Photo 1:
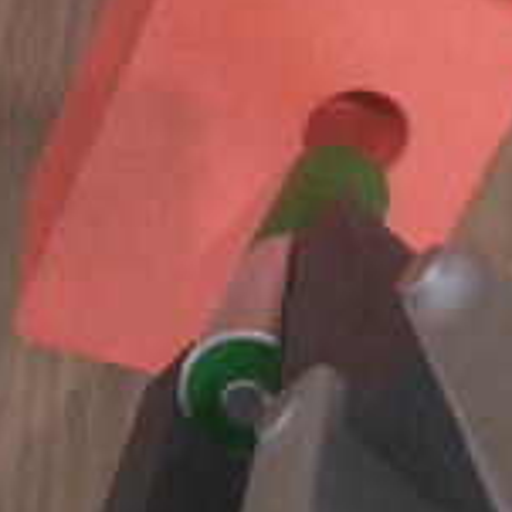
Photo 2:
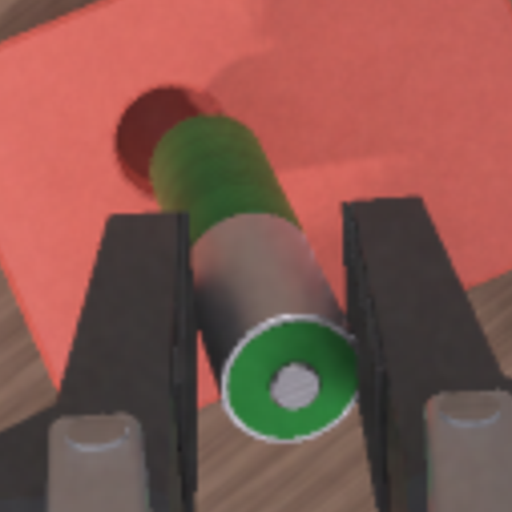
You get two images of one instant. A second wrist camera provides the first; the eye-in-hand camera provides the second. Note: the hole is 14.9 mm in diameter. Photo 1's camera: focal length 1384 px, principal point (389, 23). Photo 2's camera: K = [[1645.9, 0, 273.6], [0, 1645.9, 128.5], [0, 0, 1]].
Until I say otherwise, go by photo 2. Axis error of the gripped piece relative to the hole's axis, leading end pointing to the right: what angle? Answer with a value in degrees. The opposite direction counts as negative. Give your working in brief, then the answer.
Leading end at (207, 167)
50 mm back along its center line: (293, 381)
If it were straight, that would be at (237, 216)
The difference has a component of 58.6 px to the right
At about 10.63 px/mm, that's 58.6 / 10.63 = 5.5 mm
Its rear end leans asin(5.5 / 50) = 6° that way, so its leading end points to the left
Final answer: -6

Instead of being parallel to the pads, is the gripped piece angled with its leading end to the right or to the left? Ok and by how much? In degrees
left, 9 deg

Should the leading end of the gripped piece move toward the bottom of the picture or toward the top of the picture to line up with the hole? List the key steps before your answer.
Leading end at (207, 167), hole at (172, 143)
Gap along the axis ≈ 11.8 mm
Pushed straight in, it lands at (202, 158)
Its miss has a component of 15.7 px toward the bottom of the picture
Scale that way ≈ 7.7 px/mm
Offset = 15.7 / 7.7 = 2.0 mm
Final answer: up

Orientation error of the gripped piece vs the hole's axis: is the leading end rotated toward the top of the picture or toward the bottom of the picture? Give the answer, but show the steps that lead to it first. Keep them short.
Leading end at (207, 167)
50 mm back along its center line: (293, 381)
If it were straight, that would be at (237, 216)
The difference has a component of 171.4 px toward the bottom of the picture
At about 10.57 px/mm, that's 171.4 / 10.57 = 16.2 mm
Its rear end leans asin(16.2 / 50) = 19° that way, so its leading end points toward the top of the picture
Final answer: up
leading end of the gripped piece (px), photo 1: (337, 193)
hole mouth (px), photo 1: (356, 138)
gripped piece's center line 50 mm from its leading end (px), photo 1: (248, 398)
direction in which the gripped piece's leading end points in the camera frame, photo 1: [0.14, -0.28, 0.95]
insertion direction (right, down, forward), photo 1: [-0.16, -0.44, 0.88]
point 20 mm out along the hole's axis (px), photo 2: (178, 156)
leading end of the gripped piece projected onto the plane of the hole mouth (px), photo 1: (326, 147)

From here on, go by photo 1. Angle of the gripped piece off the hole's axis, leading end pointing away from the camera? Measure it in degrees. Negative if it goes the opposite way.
14

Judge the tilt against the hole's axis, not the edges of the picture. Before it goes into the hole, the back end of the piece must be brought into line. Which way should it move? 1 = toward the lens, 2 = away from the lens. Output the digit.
2

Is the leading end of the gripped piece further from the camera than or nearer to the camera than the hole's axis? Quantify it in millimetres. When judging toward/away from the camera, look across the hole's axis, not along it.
further, 0.1 mm
